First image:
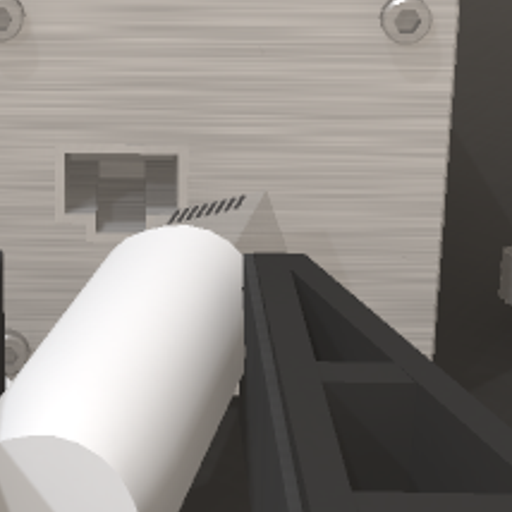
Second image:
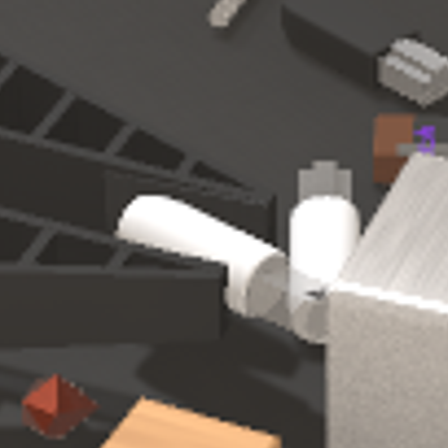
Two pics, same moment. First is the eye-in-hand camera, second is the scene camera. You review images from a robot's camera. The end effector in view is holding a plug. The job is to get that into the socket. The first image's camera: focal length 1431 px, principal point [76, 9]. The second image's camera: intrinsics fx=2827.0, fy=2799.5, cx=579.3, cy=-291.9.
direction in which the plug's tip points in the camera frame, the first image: [0.33, -0.25, 0.91]
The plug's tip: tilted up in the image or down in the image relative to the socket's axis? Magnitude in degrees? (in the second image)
down, 12°
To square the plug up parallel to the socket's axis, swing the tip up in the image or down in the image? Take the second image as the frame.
up
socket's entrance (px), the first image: [121, 184]
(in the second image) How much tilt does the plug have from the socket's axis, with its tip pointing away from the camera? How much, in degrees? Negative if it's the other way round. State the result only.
-13
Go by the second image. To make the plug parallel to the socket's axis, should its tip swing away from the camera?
yes
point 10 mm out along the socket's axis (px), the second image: [340, 279]
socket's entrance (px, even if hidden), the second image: [387, 289]
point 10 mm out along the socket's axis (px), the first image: [121, 224]
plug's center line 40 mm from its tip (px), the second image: [172, 239]
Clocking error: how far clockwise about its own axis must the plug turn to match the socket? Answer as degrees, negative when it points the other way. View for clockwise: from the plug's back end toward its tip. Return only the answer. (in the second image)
21
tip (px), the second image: [325, 313]
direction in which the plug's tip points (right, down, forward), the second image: [0.83, 0.28, -0.48]
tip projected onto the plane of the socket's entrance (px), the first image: [217, 192]
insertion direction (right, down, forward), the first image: [0.03, -0.28, 0.96]
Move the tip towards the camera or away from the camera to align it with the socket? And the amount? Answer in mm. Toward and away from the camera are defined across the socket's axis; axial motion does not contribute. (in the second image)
away, 7.1 mm
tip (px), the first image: [222, 231]
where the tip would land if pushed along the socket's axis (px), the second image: [370, 323]
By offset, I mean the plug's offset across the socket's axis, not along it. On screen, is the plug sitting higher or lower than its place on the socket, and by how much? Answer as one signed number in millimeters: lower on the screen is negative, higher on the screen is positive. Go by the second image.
-7.2 mm
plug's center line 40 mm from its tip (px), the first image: [92, 445]
